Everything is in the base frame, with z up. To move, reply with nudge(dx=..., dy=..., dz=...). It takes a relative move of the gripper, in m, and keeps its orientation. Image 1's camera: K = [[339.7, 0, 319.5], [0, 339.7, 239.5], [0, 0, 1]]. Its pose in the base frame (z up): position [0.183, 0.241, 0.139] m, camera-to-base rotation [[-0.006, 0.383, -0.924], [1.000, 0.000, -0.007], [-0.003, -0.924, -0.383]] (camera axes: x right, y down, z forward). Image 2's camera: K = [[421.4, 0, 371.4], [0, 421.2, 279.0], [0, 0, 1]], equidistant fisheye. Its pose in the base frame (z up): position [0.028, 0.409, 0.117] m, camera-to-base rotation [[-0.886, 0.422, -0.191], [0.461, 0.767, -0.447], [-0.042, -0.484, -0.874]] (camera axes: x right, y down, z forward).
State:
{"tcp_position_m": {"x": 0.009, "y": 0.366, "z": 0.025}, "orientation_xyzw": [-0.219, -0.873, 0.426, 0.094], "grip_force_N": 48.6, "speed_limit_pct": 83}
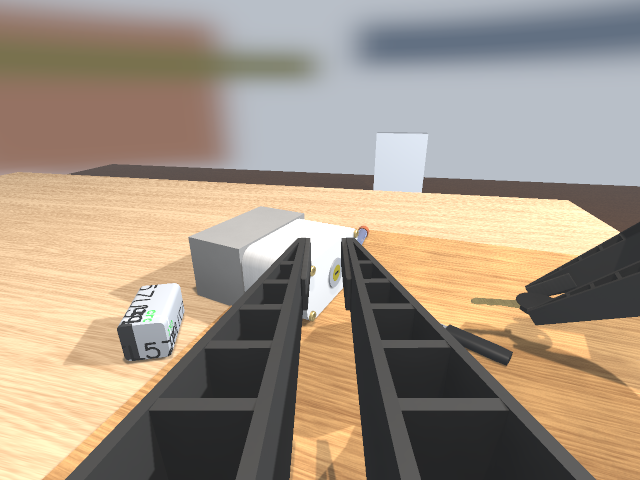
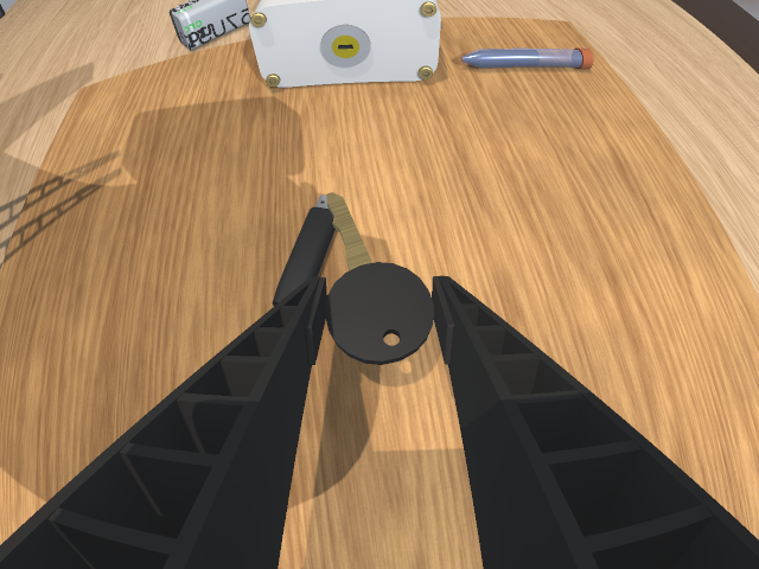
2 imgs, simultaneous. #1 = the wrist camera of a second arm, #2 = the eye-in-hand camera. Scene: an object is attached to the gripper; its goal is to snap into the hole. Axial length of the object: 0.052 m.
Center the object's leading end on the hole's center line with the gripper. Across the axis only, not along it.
nudge(dx=0.000, dy=0.000, dz=-0.003)
